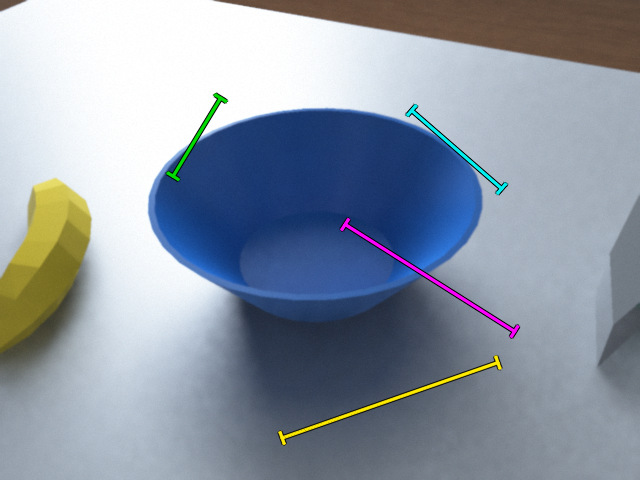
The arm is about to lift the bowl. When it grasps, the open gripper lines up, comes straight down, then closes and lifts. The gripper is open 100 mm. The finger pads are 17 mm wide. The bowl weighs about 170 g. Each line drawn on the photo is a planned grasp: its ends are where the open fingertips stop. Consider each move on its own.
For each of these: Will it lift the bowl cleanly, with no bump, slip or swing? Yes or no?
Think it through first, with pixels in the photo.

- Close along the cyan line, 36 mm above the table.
Open fingertips: (411, 110) and (501, 188)
Way in: clear.
Between the pads: nothing. They close 8 mm to the side of it.
Answer: No

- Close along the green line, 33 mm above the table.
Open fingertips: (173, 176) and (220, 98)
Way in: a finger hits the bowl at (177, 156).
Answer: No
